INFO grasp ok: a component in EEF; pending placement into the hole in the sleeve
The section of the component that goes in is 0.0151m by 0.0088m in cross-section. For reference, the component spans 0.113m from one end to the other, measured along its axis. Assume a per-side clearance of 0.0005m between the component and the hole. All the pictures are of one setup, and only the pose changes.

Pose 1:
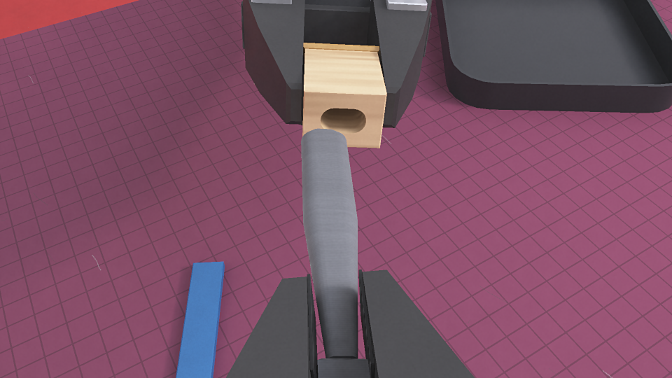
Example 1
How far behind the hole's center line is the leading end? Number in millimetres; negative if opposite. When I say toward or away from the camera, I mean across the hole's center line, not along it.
-1
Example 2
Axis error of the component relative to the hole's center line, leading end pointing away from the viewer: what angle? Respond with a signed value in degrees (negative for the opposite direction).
-2
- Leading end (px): [323, 135]
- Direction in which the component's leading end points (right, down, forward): [-0.06, -0.63, 0.78]
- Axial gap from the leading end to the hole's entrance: 10 mm

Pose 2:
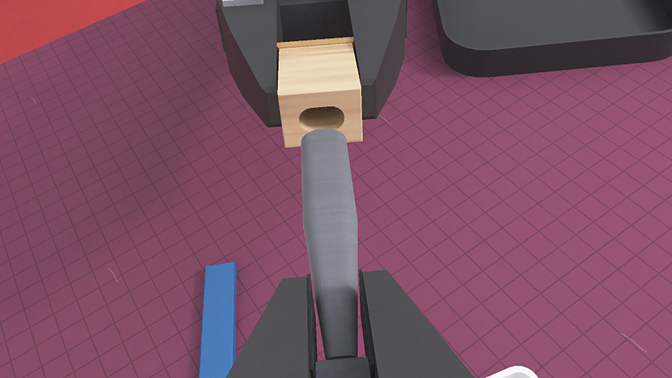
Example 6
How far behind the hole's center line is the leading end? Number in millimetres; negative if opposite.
0
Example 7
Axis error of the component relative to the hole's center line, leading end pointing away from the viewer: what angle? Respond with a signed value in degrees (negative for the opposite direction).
0
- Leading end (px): [323, 135]
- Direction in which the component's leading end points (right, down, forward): [-0.06, -0.63, 0.78]
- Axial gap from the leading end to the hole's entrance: 10 mm

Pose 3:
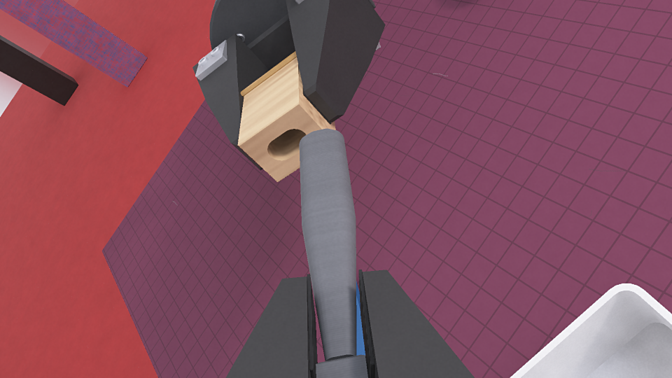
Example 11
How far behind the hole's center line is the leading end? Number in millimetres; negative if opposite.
-10
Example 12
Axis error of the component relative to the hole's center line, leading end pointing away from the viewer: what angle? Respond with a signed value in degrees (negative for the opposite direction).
0
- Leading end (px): [321, 136]
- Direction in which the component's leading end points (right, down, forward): [-0.07, -0.62, 0.78]
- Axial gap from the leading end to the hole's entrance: 11 mm

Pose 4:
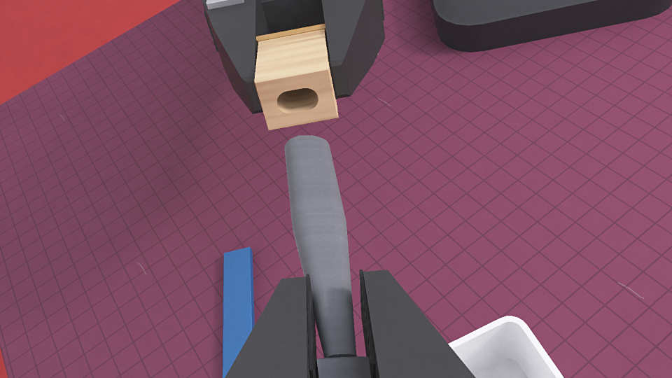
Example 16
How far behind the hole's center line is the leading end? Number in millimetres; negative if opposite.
-2
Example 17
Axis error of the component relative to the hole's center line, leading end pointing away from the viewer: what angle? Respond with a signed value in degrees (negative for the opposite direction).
+2
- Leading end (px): [306, 142]
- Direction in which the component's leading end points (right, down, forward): [-0.13, -0.60, 0.79]
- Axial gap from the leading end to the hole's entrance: 32 mm

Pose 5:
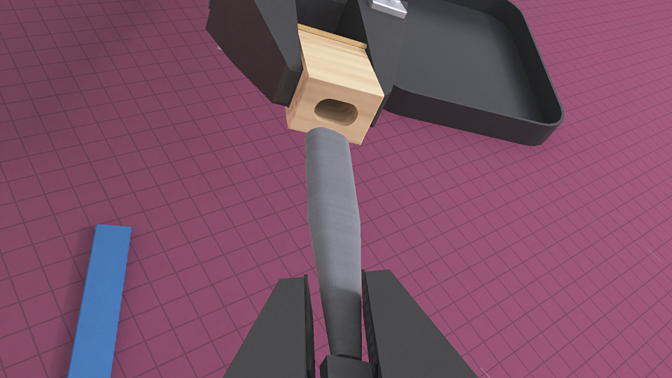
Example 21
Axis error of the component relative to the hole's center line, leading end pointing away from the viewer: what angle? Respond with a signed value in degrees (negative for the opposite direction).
+3
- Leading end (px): [326, 135]
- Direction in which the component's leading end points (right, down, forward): [-0.06, -0.63, 0.78]
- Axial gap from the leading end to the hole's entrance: 12 mm

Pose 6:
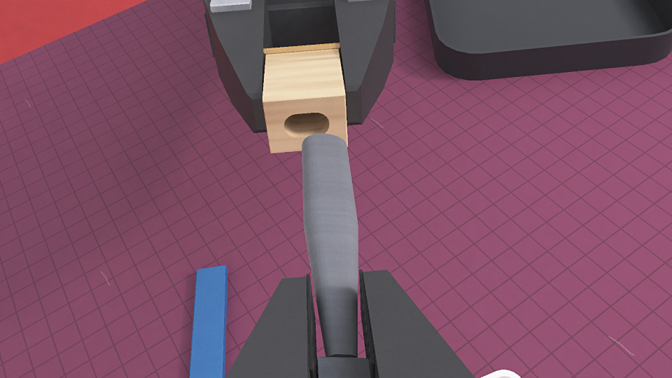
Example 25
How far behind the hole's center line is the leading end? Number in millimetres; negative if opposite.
0
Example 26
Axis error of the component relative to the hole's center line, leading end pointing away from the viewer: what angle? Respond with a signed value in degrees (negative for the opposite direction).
+2
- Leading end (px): [323, 140]
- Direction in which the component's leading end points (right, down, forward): [-0.06, -0.61, 0.79]
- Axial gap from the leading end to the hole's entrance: 10 mm

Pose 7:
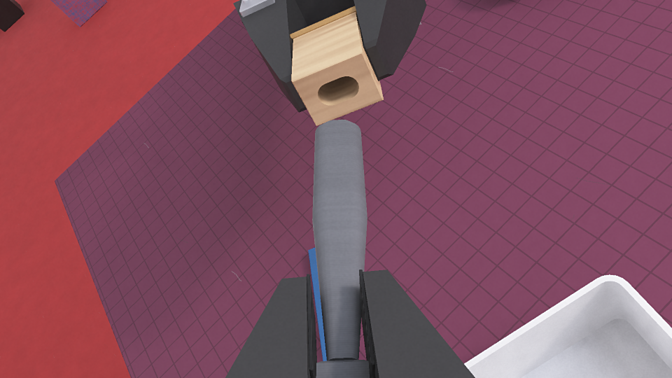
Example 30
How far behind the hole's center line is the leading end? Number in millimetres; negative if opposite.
-4
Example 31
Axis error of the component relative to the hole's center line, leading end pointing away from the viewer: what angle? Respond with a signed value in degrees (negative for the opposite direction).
-1
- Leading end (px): [337, 126]
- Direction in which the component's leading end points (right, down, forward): [-0.01, -0.67, 0.75]
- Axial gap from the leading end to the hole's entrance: 29 mm

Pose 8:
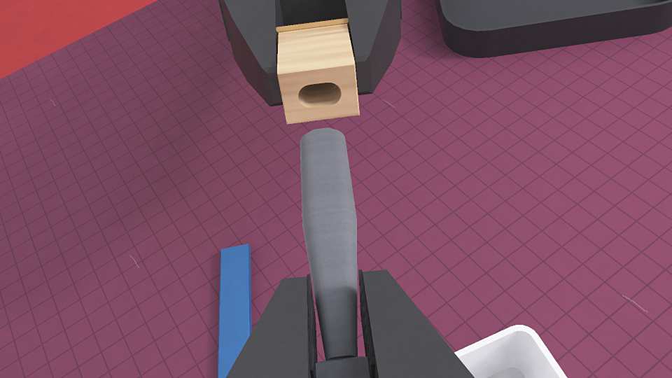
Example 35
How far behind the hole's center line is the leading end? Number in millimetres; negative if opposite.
0
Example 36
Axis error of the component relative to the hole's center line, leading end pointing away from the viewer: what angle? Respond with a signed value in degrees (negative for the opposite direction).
0
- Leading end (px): [322, 135]
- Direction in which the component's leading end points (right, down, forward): [-0.07, -0.63, 0.77]
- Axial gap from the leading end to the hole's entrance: 27 mm
